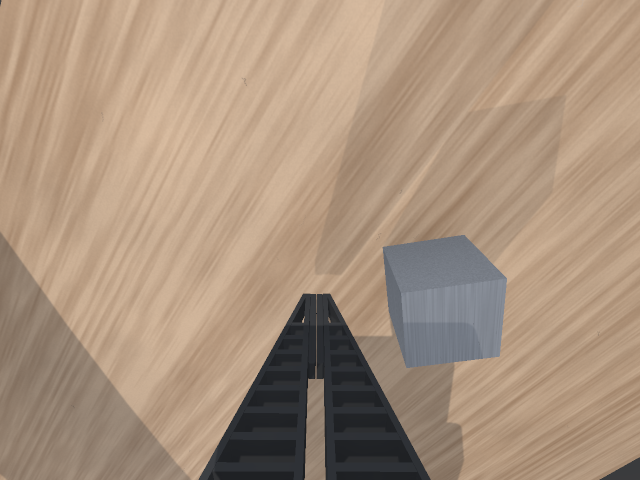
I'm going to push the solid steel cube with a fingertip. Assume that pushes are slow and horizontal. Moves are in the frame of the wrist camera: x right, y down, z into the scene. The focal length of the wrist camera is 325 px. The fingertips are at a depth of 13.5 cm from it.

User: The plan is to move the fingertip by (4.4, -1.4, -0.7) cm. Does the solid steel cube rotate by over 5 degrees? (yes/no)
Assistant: yes

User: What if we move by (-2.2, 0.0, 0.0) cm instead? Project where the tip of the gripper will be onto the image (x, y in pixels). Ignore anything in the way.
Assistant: (263, 301)

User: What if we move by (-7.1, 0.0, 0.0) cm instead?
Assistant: (145, 301)

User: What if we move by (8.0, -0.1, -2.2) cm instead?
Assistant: (545, 310)

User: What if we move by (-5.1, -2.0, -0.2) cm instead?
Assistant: (193, 253)
